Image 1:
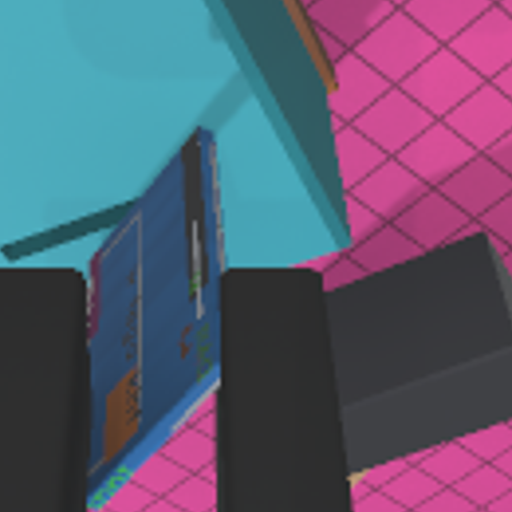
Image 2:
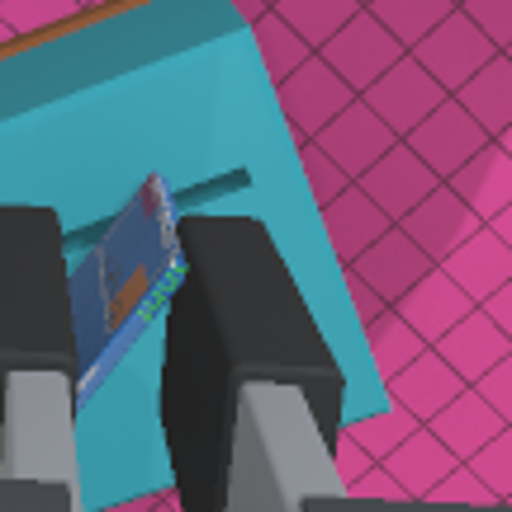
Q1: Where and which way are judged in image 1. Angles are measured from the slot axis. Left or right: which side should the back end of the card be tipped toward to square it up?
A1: Left

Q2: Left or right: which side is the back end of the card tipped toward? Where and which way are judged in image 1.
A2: Right

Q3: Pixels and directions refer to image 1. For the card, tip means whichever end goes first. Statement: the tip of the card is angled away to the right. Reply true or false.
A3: false

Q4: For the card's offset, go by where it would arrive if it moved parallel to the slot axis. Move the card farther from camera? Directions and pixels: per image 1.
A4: Yes

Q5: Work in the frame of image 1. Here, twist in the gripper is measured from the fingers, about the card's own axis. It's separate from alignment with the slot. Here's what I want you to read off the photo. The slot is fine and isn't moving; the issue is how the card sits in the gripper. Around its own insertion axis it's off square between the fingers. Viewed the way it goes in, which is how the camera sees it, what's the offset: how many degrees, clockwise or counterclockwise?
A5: 32 degrees clockwise

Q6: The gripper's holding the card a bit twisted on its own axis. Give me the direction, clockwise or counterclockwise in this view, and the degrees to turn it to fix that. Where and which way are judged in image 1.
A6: Counterclockwise, 32°

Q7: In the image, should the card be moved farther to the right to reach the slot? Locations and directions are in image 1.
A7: No

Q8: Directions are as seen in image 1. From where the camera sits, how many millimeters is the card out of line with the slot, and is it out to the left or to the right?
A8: 5.9 mm, to the right

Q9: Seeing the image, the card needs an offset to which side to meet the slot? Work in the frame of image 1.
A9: The left

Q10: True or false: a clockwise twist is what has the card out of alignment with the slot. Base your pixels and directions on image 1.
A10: False

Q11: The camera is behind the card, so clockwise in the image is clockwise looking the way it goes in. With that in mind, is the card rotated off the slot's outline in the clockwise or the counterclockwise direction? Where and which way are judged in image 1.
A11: It's rotated off in the counterclockwise direction.

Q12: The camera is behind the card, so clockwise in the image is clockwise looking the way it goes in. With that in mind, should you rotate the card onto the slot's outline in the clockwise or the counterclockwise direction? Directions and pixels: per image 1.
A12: Rotate it in the clockwise direction.
